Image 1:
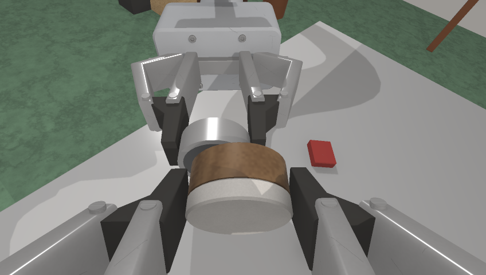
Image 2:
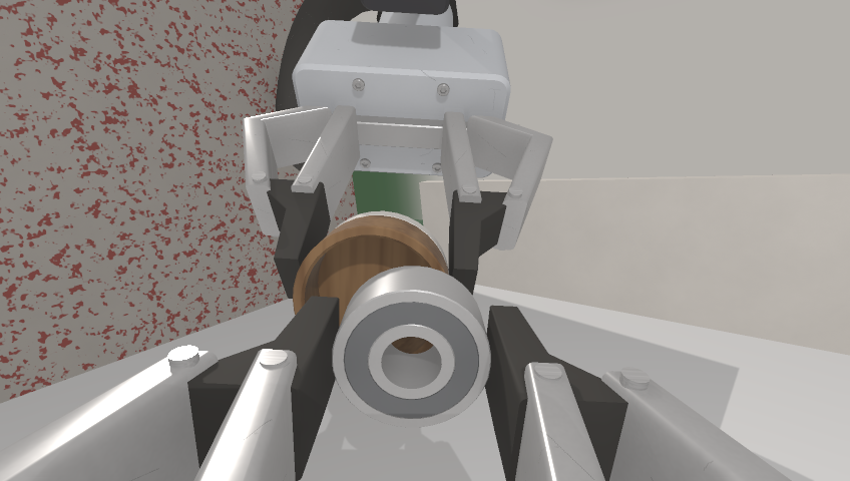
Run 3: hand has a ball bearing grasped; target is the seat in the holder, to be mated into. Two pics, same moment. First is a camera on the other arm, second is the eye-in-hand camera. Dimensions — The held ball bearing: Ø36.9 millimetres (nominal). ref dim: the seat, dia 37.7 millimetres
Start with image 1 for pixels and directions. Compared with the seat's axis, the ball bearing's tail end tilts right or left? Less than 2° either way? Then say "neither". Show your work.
Leading end at [215, 163]
10 mm back along its center line: [215, 148]
If it were straight, that would be at [216, 147]
The difference has a component of 0.3 px left
At about 1.91 px/mm, that's 0.3 / 1.91 = 0.2 mm
Its tail end leans asin(0.2 / 10) = 1° that way, so its leading end points right
=> neither
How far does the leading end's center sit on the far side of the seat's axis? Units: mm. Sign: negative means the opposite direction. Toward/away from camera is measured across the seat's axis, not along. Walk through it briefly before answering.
Image 1: leading end at [215, 163], seat at [238, 169]
Image 2: leading end at [413, 330], seat at [371, 304]
Let g be the gap along the axis, d the offset away from image 1's camera, and s the offset to the right in image 1
s ≈ -11.6 mm
In image 1 it looks 2.7 mm out along the axis: 0.87 g - 0.5 d - 0.03 s = 2.7
In image 2 it looks 2.9 mm out along the axis: 0.41 g + 0.86 d + 0.32 s = 2.9
Solving: g = 5.6 mm, d = 5.0 mm
=> 5.0
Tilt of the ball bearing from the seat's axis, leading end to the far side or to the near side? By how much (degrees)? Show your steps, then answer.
Leading end at [215, 163]
10 mm back along its center line: [215, 148]
If it were straight, that would be at [216, 147]
The difference has a component of 0.8 px to the far side
At about 1.08 px/mm, that's 0.8 / 1.08 = 0.7 mm
Its tail end leans asin(0.7 / 10) = 4° that way, so its leading end points to the near side
=> 4° to the near side
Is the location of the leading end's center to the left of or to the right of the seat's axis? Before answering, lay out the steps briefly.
Leading end at [215, 163], seat at [238, 169]
Gap along the axis ≈ 5.7 mm
Pushed straight in, it lands at [214, 174]
Its miss has a component of 24.2 px left
Scale that way ≈ 2.09 px/mm
Offset = 24.2 / 2.09 = 11.6 mm
=> Left
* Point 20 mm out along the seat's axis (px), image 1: [238, 135]
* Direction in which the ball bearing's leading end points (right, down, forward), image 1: [0.04, 0.75, -0.66]
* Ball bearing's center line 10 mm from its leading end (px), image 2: [412, 352]
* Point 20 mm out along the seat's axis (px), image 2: [359, 338]
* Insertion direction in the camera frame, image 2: [0.02, -0.24, 0.97]
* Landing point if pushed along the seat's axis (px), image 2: [414, 321]
